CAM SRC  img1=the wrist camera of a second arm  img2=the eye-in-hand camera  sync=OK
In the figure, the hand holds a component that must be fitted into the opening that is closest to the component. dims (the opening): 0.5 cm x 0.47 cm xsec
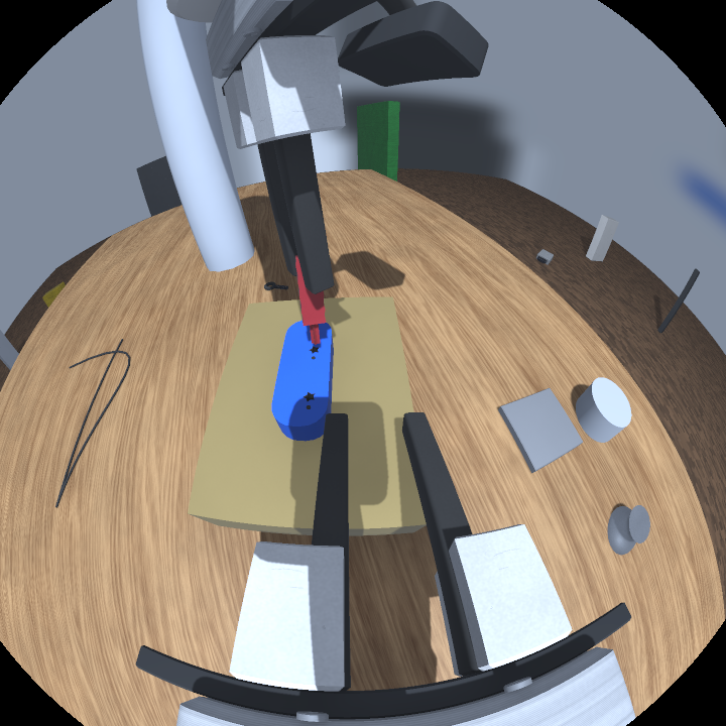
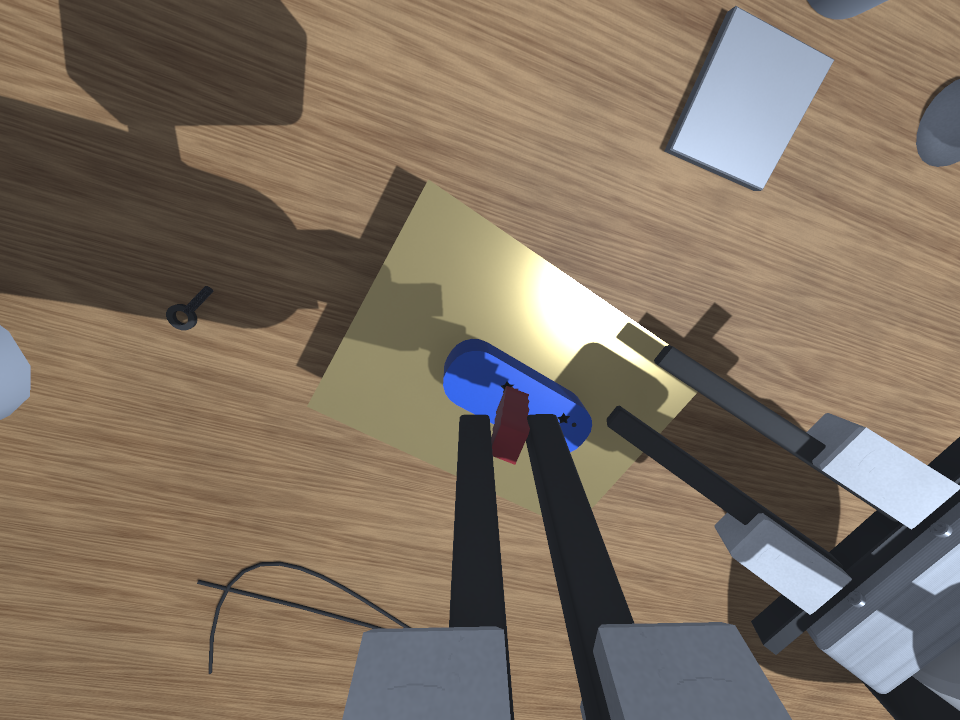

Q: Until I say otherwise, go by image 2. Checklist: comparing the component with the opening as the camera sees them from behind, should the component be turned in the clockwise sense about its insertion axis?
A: Yes
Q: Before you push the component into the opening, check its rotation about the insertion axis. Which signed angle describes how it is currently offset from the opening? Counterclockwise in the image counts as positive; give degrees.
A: +13.2°
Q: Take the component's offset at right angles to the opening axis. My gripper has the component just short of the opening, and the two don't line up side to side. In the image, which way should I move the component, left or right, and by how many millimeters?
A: Left, 1.8 mm
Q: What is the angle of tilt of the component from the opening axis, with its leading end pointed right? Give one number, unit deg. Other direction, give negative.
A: 8.1
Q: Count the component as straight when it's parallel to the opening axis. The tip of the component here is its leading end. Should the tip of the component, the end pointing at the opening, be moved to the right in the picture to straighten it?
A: No
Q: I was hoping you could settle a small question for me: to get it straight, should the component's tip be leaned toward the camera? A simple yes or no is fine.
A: Yes
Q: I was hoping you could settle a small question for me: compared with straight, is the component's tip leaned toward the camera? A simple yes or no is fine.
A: No
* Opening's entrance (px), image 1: [314, 349]
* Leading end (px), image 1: [316, 342]
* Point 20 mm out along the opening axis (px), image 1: [308, 319]
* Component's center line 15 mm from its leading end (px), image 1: [313, 315]
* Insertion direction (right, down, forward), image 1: [0.02, 0.63, 0.78]
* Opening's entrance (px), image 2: [507, 387]
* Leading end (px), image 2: [513, 391]
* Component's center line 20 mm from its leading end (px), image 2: [511, 411]
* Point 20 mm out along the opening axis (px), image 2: [515, 412]
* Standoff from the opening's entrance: 5.9 mm
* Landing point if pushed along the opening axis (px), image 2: [511, 384]
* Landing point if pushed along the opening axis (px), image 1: [317, 350]
